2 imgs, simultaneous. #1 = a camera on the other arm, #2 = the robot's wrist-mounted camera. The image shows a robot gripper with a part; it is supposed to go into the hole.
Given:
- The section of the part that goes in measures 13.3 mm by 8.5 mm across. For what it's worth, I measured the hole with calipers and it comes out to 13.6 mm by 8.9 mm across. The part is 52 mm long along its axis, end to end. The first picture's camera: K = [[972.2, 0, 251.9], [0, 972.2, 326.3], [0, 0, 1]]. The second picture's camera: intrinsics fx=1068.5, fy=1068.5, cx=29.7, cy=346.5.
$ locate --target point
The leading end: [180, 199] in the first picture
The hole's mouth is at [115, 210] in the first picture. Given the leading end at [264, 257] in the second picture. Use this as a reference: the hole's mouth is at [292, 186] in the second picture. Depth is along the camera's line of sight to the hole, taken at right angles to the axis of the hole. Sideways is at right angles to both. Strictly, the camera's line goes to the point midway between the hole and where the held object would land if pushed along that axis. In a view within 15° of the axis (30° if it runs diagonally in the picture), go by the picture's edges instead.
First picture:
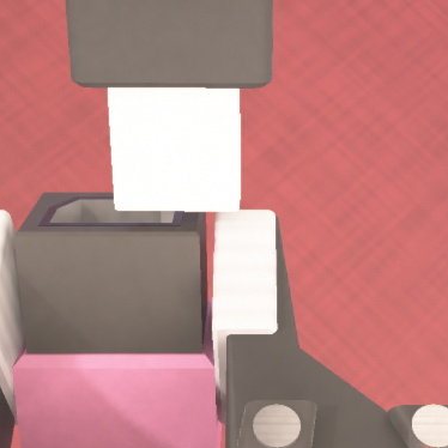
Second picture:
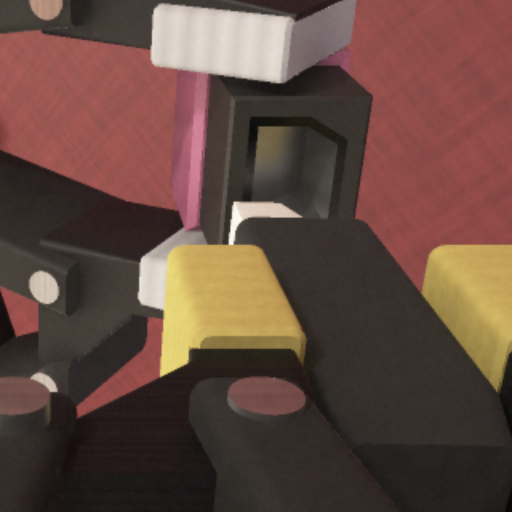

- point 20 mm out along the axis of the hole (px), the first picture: [104, 30]
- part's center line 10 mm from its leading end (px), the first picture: [177, 109]
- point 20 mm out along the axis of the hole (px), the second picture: [338, 255]
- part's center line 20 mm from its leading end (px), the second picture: [304, 338]
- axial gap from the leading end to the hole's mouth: 2.2 mm
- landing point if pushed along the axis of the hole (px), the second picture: [260, 250]
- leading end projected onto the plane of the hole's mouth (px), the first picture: [181, 218]

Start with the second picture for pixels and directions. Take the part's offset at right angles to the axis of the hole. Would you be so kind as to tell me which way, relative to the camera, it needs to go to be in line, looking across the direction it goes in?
Toward the camera
